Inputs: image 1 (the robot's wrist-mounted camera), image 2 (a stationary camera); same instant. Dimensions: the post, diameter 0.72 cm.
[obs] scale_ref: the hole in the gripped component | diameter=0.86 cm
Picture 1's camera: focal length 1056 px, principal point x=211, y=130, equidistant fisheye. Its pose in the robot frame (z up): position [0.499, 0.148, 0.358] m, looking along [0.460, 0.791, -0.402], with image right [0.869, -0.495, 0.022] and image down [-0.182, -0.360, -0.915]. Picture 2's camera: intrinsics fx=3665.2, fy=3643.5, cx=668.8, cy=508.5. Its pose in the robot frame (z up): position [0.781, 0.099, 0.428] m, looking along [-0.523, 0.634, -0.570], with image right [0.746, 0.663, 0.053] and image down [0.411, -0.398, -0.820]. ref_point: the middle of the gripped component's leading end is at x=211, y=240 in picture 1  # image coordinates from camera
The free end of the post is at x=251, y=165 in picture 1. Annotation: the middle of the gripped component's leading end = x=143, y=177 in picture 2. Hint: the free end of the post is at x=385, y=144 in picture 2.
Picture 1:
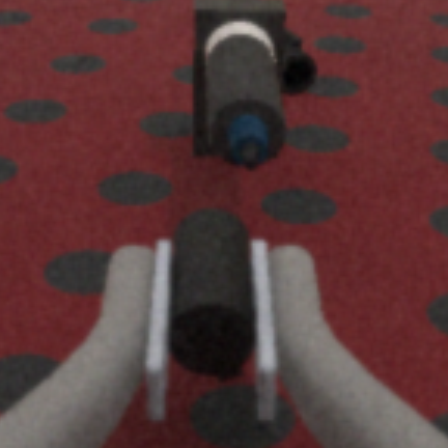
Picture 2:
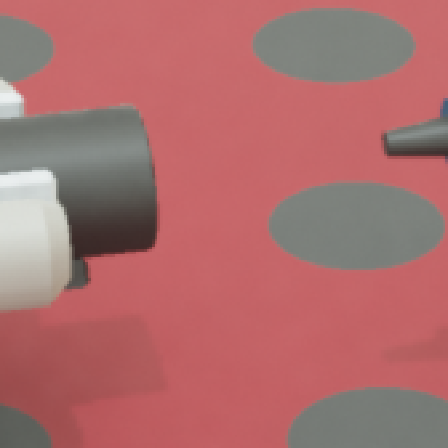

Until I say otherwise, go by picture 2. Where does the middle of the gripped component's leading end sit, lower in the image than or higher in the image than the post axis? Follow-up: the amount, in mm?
0.3 mm lower

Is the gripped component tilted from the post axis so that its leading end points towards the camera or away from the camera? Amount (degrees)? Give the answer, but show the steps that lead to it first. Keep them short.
If it were straight, the gripped component would be seen about 80° from end-on
It's seen about 80° from end-on
Its tail end leans 80 - 80 = 0°
Answer: 0°

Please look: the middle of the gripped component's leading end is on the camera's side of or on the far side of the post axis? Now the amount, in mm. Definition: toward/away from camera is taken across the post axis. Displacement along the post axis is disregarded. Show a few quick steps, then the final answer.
Picture 2: leading end at x=143, y=177, post at x=385, y=144
Picture 1: leading end at x=211, y=240, post at x=251, y=165
Let g be the gap along the axis, d the offset away from picture 2's camera, and s the offset downward in picture 2
s ≈ 0.3 mm
In picture 2 it looks 20.6 mm out along the axis: 0.97 g + 0.24 d = 20.6
In picture 1 it looks -7.7 mm across the axis (right is positive): -0.92 d + 0.38 s = -7.7
Solving: g = 19.1 mm, d = 8.5 mm
Answer: 8.5 mm to the far side
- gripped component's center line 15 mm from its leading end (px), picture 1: x=211, y=290
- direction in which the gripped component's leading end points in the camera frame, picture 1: [0.00, -0.40, 0.92]
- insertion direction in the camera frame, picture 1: [-0.01, -0.40, 0.92]
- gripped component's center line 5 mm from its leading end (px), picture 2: x=84, y=184
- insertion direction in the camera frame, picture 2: [0.94, -0.15, 0.30]
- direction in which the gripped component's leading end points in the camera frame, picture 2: [0.95, -0.14, 0.29]
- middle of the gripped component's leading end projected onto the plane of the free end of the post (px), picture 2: x=362, y=150
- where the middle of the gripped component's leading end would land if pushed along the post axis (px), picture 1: x=210, y=187

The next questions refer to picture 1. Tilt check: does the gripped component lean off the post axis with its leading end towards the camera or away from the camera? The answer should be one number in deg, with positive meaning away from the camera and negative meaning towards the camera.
0
